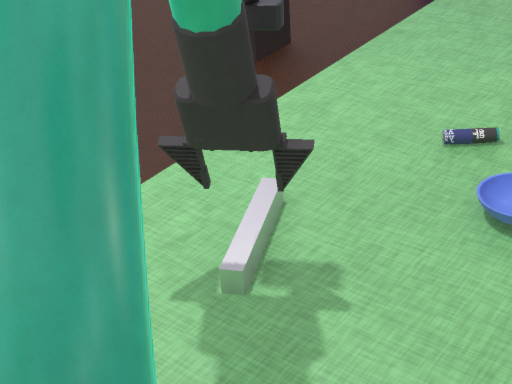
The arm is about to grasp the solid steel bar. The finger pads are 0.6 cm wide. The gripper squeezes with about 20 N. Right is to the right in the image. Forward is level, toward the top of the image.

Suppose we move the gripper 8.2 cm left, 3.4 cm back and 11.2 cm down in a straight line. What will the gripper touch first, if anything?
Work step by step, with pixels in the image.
Path of the gripper's tip: (244, 186) to (167, 307)
Height above the table: 8.1 cm to -3.1 cm
After 6.6 cm, a finger hits the solid steel bar at (245, 248).
Answer: The solid steel bar
